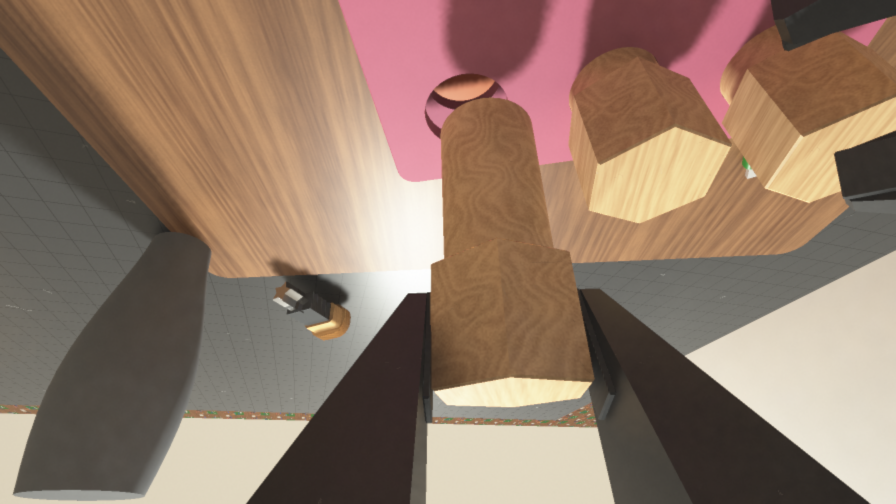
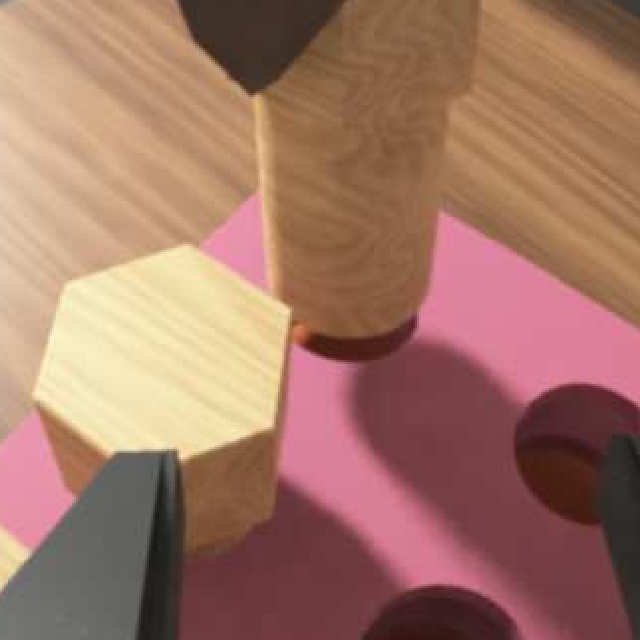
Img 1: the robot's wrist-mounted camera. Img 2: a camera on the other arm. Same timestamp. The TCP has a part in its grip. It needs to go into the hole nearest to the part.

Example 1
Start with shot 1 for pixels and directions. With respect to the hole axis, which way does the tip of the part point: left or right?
Right
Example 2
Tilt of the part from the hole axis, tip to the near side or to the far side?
Near side
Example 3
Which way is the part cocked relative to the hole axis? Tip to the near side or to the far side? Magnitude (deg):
Near side, 6°
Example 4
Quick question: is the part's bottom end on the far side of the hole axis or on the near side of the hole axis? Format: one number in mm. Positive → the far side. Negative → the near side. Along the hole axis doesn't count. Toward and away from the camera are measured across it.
-2.7
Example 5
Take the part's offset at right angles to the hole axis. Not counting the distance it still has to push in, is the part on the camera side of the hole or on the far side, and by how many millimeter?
On the camera side, 2.7 mm.
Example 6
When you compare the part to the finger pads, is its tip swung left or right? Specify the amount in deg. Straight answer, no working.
Left, 1°
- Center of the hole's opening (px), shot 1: (466, 112)
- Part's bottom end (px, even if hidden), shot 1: (485, 129)
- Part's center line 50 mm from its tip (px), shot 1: (500, 283)
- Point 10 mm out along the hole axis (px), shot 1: (469, 132)
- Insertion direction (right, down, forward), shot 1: [-0.04, -0.82, 0.57]
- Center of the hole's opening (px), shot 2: (347, 297)
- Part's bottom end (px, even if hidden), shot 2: (349, 280)
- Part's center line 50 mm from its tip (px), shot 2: (353, 30)
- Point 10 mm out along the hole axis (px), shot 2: (352, 263)
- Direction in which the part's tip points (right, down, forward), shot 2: [0.05, 0.60, 0.80]
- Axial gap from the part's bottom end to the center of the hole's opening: 12.9 mm
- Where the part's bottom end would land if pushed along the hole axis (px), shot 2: (343, 324)
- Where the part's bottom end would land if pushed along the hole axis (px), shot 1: (481, 102)
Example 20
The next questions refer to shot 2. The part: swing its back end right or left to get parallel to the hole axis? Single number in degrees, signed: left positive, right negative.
-4
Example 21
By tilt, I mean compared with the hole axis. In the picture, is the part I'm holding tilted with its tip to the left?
No
